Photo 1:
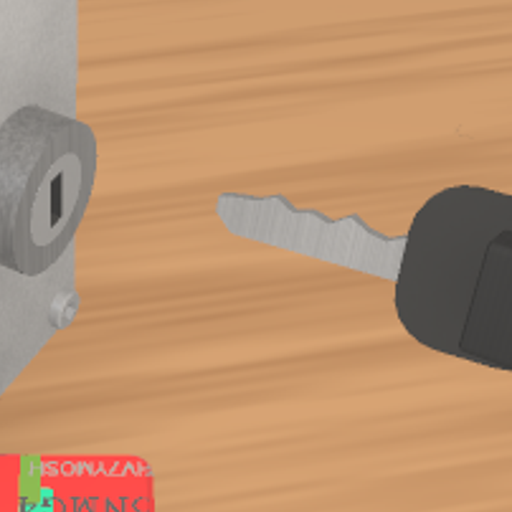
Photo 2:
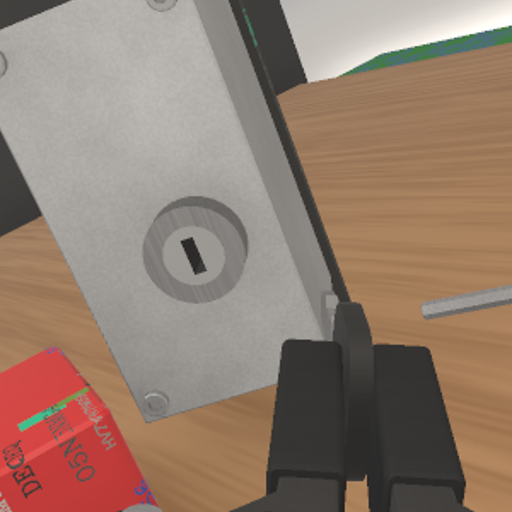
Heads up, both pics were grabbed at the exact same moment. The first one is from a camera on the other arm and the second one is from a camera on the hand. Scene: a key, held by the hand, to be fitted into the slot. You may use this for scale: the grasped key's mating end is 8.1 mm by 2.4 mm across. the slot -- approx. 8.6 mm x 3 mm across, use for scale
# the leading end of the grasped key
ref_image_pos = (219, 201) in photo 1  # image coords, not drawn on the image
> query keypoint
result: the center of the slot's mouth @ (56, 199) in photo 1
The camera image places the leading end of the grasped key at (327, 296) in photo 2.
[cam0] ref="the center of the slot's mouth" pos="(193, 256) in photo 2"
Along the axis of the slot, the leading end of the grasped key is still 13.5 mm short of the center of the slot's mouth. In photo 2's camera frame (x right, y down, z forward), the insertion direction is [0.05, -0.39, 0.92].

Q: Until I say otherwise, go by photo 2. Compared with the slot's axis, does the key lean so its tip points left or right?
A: left
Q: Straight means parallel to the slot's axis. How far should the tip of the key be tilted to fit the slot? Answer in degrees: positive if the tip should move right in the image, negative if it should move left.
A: +4°
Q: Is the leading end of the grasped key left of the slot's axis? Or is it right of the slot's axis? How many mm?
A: 30 mm right
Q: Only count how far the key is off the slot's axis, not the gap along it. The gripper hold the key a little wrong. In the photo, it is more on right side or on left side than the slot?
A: Right side
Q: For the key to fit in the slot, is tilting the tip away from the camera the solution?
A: No
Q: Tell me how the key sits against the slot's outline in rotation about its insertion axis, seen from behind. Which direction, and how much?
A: Clockwise, 22 degrees
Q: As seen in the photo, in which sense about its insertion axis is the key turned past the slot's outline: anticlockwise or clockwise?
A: clockwise
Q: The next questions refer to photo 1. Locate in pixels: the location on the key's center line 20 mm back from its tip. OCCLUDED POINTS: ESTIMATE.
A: (343, 236)
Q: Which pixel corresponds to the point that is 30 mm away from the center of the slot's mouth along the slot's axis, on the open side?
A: (245, 272)
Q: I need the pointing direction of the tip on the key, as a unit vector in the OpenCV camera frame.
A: [-0.90, -0.28, 0.34]
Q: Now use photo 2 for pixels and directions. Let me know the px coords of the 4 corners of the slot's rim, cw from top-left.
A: (180, 241), (192, 236), (207, 270), (195, 275)
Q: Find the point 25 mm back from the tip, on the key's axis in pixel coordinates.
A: (338, 345)
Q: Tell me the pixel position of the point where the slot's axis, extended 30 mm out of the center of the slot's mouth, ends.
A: (171, 311)
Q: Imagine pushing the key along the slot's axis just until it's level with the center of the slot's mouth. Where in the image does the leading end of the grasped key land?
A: (326, 272)
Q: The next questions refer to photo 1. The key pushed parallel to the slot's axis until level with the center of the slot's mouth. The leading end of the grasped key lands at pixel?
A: (143, 173)
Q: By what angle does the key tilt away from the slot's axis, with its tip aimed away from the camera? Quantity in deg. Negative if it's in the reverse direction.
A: -3
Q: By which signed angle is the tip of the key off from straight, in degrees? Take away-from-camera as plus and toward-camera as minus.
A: -3°
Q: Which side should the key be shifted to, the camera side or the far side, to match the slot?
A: The camera side, 29 mm.
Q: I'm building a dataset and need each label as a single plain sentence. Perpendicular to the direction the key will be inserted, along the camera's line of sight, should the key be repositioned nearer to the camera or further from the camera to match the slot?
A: It should be repositioned nearer to the camera.
